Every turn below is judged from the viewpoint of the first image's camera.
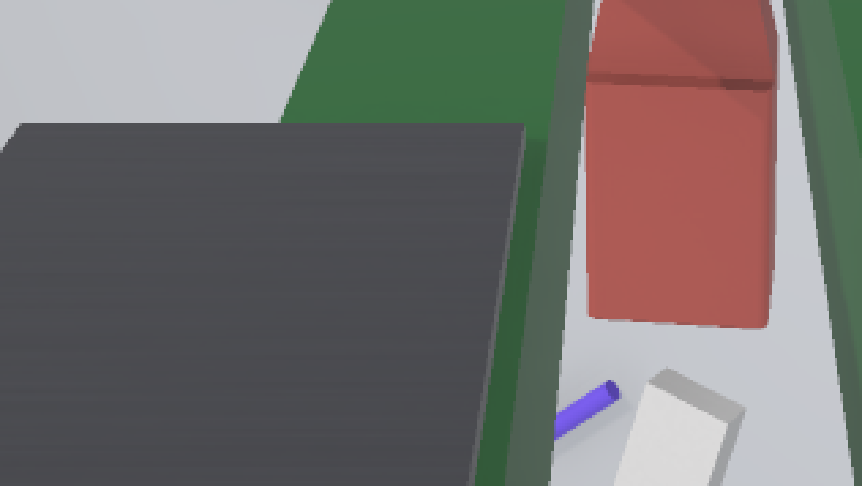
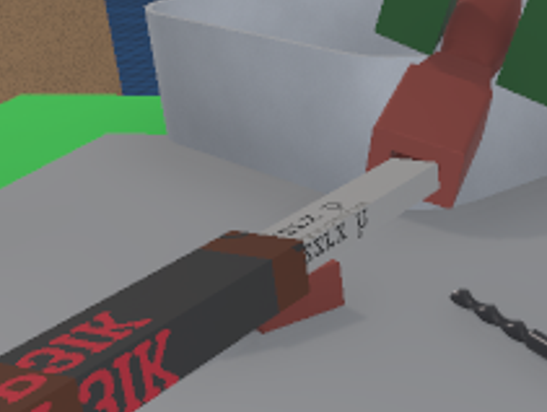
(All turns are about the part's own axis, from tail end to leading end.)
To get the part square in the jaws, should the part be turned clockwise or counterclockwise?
counterclockwise
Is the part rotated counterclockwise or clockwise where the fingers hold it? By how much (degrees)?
6 deg clockwise
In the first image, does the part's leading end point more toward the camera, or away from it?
away
